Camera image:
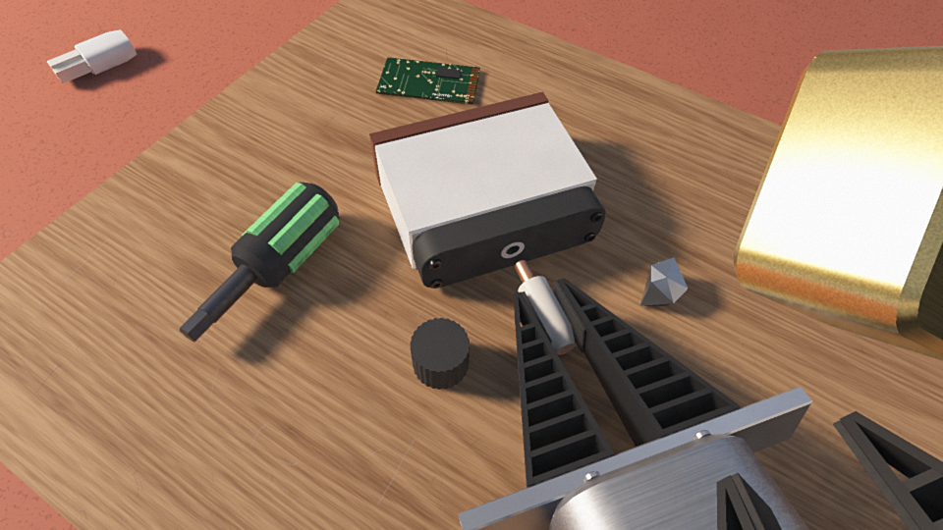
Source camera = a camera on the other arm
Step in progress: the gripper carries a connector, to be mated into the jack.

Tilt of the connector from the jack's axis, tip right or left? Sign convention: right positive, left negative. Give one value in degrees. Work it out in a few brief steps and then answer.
Tip at (520, 263)
30 mm back along its center line: (553, 326)
If it were straight, that would be at (551, 326)
The difference has a component of 2.2 px right
At about 2.72 px/mm, that's 2.2 / 2.72 = 0.8 mm
Its back end leans asin(0.8 / 30) = 2° that way, so its tip points left
Final answer: -2
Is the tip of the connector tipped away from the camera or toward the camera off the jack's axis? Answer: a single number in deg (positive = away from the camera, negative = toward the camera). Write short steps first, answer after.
Tip at (520, 263)
30 mm back along its center line: (553, 326)
If it were straight, that would be at (551, 326)
The difference has a component of 0.3 px away from the camera
At about 1.03 px/mm, that's 0.3 / 1.03 = 0.3 mm
Its back end leans asin(0.3 / 30) = 1° that way, so its tip points toward the camera
Final answer: -1
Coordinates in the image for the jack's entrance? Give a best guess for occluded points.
(512, 250)
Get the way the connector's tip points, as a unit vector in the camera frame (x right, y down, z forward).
[-0.38, -0.78, 0.50]
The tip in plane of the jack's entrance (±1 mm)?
No
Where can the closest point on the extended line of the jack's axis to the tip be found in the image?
(520, 264)
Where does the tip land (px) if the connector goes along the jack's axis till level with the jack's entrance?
(512, 248)
